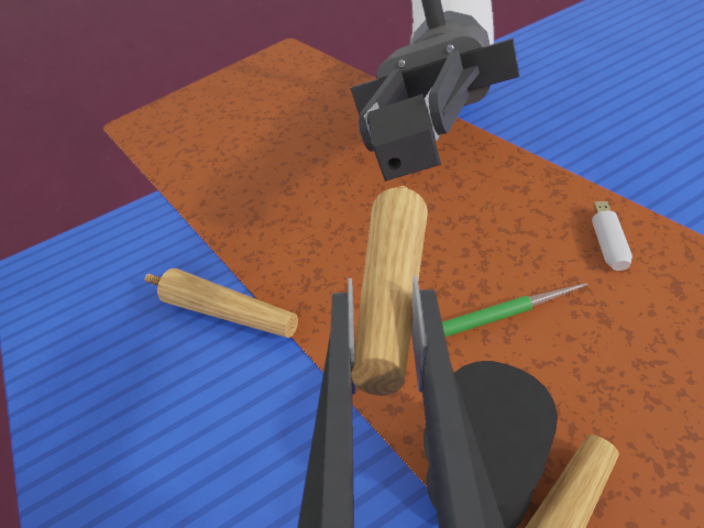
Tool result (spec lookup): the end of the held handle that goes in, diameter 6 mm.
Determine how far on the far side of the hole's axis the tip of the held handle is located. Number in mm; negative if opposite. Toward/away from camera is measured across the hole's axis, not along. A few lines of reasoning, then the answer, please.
Tip at (402, 191), hole at (394, 163)
Gap along the axis ≈ 28.6 mm
Pushed straight in, it lands at (397, 158)
Its miss has a component of 4.4 px towards the camera
Scale that way ≈ 1.75 px/mm
Offset = 4.4 / 1.75 = 2.5 mm
Answer: -2.5
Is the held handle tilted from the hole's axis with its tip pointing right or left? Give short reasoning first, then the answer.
Tip at (402, 191)
50 mm back along its center line: (394, 250)
If it were straight, that would be at (413, 265)
The difference has a component of 16.5 px left
At about 2.66 px/mm, that's 16.5 / 2.66 = 6.2 mm
Its rear end leans asin(6.2 / 50) = 7° that way, so its tip points right
Answer: Right
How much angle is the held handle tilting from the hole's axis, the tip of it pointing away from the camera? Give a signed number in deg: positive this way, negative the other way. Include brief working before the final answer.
Tip at (402, 191)
50 mm back along its center line: (394, 250)
If it were straight, that would be at (413, 265)
The difference has a component of 15.2 px towards the camera
At about 1.97 px/mm, that's 15.2 / 1.97 = 7.7 mm
Its rear end leans asin(7.7 / 50) = 9° that way, so its tip points away from the camera
Answer: 9
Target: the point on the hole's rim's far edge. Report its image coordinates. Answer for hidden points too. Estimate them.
(395, 169)
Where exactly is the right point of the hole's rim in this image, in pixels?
(401, 162)
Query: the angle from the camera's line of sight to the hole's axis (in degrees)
31°
